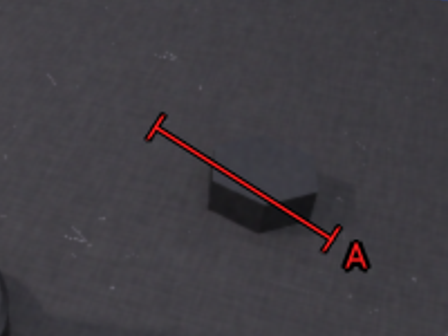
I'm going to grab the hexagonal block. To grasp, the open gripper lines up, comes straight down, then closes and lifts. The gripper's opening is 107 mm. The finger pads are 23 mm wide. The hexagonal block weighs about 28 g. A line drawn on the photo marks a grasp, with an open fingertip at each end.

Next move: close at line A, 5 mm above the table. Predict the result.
It's held firmly, and lifts cleanly.
